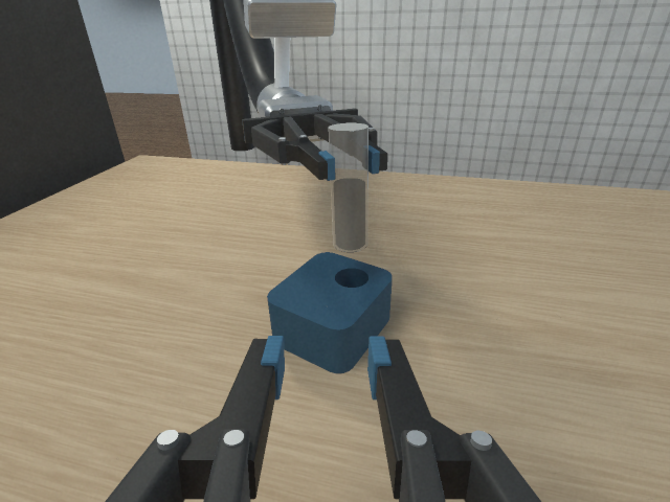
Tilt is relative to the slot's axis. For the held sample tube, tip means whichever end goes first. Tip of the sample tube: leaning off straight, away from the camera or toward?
Toward
